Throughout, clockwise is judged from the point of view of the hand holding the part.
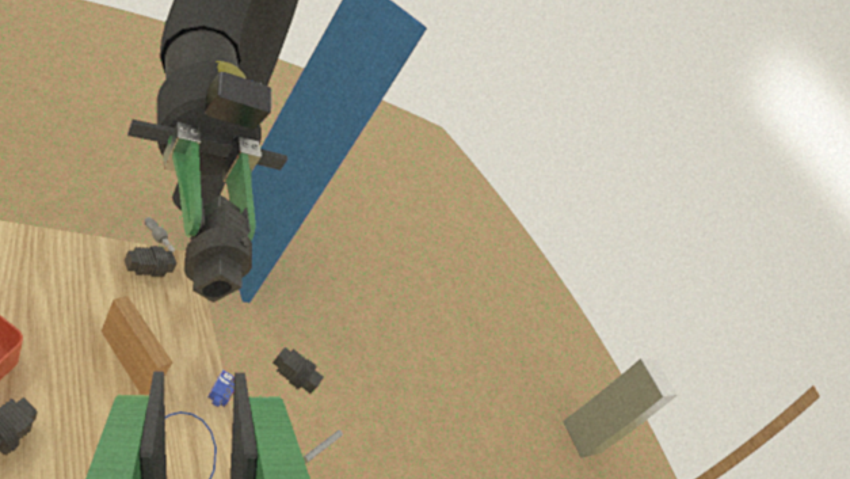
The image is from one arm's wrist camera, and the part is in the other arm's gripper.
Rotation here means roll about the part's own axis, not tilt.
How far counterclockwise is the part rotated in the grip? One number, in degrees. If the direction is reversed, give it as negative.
23
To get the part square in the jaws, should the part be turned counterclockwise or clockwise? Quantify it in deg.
Clockwise, 23°
